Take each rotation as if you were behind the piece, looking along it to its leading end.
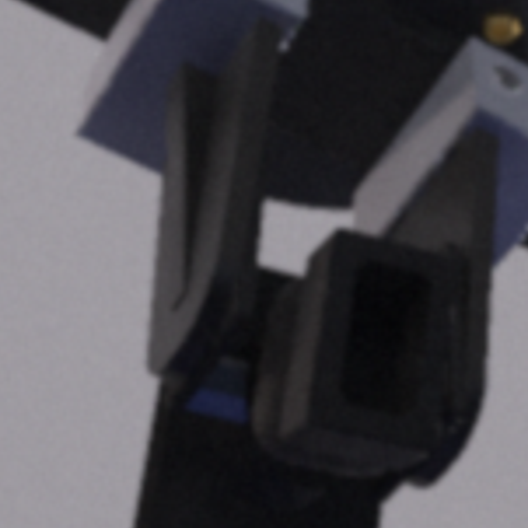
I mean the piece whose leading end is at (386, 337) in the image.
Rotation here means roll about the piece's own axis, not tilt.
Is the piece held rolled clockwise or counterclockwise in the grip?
clockwise
